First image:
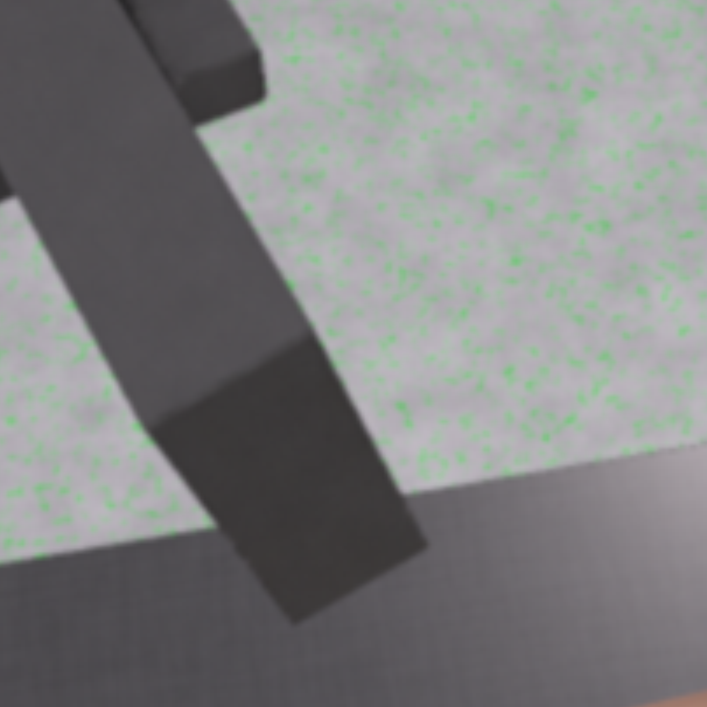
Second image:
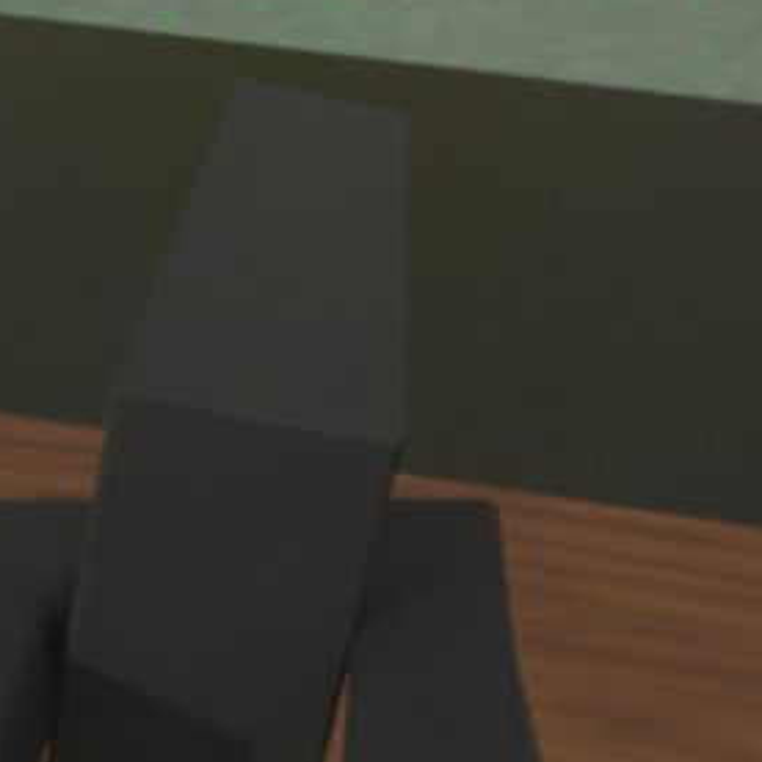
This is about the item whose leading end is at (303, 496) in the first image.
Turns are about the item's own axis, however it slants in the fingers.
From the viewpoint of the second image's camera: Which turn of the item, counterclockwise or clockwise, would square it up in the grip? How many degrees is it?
counterclockwise, 12°
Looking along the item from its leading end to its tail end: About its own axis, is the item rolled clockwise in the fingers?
no
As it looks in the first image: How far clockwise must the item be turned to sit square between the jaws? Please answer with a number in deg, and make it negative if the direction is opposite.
12
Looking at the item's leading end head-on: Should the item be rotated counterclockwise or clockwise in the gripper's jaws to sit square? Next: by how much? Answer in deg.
clockwise, 12°
